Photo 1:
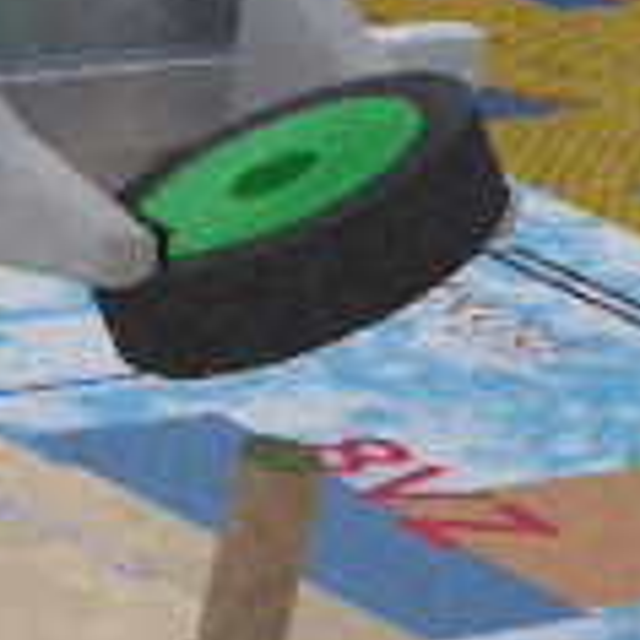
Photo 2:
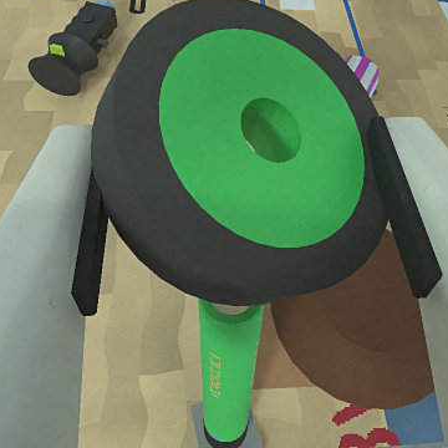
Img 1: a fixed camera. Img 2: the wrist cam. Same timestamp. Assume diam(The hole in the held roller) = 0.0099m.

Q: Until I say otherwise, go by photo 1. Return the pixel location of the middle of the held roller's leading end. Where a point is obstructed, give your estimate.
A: (314, 275)

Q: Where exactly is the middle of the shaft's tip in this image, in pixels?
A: (282, 454)

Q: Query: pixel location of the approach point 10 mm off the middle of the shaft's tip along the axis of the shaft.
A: (300, 369)

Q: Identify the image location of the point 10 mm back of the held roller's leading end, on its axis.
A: (279, 192)

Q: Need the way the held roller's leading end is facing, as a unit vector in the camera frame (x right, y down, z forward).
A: [0.41, 0.82, 0.41]

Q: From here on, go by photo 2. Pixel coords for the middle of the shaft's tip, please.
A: (234, 223)

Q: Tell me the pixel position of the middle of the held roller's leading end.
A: (232, 160)

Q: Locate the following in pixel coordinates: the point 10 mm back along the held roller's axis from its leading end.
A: (264, 135)

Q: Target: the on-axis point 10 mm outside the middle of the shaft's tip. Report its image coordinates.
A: (236, 189)

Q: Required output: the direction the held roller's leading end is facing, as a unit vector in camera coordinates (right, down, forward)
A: [-0.47, 0.39, 0.79]

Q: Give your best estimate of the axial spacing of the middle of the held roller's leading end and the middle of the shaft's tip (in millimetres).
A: 19.7

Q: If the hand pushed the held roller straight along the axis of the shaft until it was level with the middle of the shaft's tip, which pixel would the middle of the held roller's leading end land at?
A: (229, 234)

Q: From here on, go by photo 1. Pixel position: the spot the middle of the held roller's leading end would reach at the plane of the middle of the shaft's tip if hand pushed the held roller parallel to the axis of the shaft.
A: (277, 443)

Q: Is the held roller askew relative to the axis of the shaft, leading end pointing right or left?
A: right

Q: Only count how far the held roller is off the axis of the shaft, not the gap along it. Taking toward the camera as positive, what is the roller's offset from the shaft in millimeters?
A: -2.6 mm

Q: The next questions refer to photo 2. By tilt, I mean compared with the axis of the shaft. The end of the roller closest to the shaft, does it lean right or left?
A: It leans left.

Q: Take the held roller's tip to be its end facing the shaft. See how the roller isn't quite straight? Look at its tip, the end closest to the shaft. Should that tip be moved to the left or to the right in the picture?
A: Right

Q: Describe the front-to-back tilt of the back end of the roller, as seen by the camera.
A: Leaning toward the camera

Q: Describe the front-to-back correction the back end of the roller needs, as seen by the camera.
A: Leaning away from the camera
